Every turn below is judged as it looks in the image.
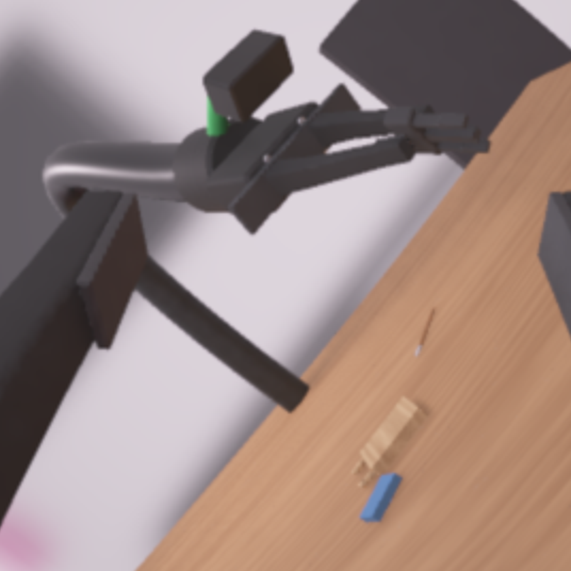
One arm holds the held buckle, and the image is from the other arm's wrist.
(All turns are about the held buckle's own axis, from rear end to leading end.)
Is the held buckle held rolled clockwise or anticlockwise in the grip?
Anticlockwise
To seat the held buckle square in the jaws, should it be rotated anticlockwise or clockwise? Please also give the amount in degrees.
23° clockwise
